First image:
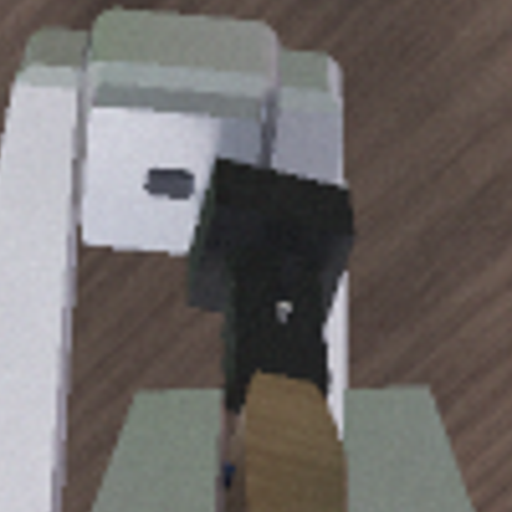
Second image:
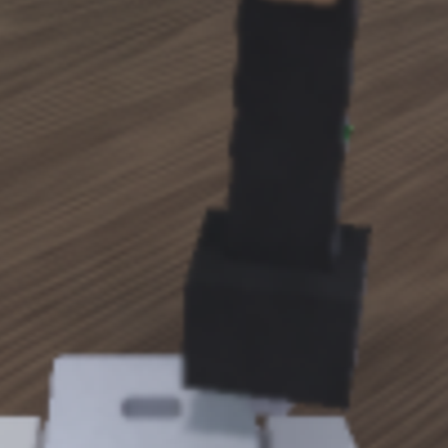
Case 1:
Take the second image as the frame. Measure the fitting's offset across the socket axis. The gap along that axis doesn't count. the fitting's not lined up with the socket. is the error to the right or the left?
to the right

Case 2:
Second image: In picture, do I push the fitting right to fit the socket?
No

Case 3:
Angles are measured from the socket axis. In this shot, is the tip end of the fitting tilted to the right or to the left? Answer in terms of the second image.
It's tilted to the left.
